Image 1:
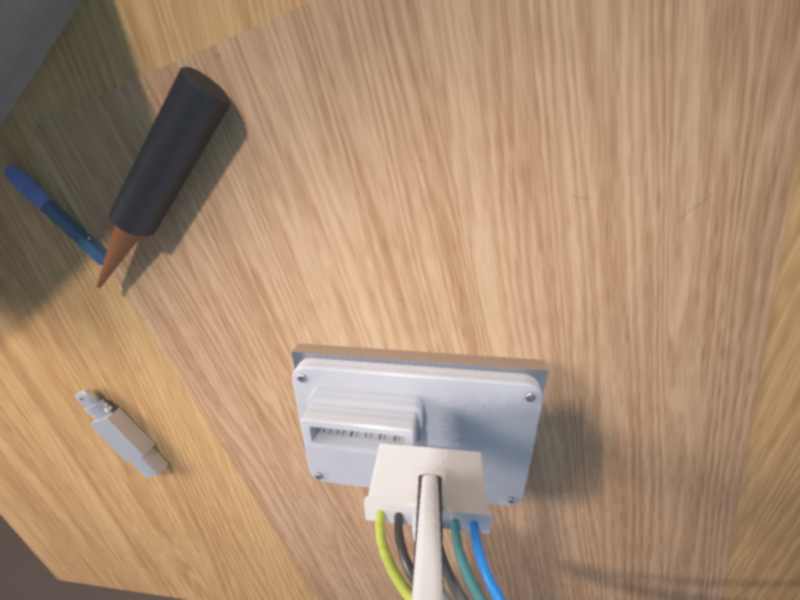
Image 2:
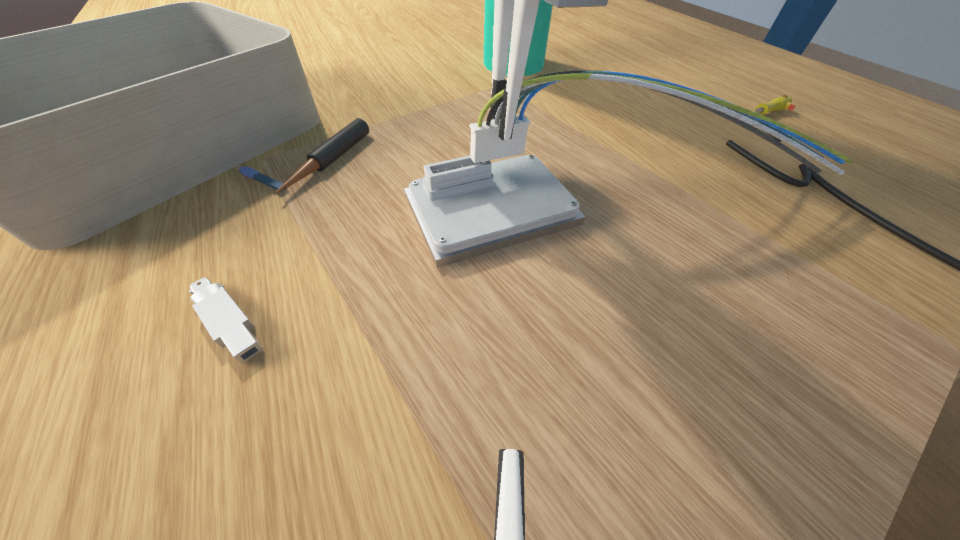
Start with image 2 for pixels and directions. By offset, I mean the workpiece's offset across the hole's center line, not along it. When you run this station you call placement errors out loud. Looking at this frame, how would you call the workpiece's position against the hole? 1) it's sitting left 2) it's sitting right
2

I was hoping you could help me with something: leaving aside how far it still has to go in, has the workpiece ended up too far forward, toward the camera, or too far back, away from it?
back

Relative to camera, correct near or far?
Near

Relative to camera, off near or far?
Far
